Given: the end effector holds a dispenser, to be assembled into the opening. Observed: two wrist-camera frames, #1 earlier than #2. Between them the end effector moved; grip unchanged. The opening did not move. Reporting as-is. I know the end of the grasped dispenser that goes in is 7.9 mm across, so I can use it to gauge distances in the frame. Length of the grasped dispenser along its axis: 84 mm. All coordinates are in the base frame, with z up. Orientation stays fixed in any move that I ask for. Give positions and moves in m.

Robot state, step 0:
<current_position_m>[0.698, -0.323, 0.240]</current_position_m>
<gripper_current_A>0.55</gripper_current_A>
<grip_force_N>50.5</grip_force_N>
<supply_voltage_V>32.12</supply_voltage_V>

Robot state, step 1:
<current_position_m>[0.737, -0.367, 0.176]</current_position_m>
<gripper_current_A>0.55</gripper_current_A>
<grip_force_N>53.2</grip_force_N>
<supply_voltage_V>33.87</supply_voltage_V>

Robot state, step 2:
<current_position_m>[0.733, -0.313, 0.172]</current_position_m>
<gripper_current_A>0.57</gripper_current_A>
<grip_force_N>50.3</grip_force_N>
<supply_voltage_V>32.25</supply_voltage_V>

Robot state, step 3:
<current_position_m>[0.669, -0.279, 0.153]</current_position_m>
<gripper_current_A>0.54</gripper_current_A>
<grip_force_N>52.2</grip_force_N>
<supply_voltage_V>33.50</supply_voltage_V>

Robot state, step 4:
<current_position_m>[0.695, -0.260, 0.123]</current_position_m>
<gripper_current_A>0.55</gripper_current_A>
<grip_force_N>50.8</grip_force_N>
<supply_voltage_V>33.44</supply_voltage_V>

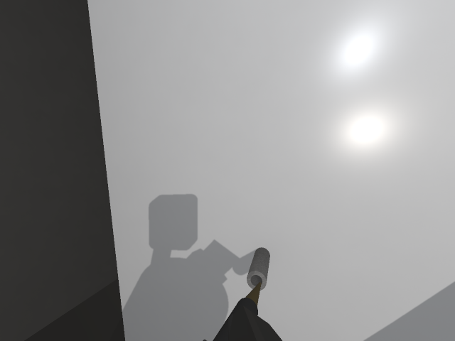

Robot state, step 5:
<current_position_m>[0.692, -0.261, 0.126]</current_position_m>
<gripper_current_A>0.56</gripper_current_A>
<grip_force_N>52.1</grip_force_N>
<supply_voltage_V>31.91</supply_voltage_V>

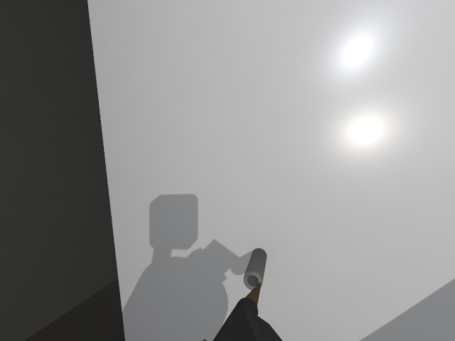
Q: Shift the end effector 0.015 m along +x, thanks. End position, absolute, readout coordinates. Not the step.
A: [0.707, -0.261, 0.126]
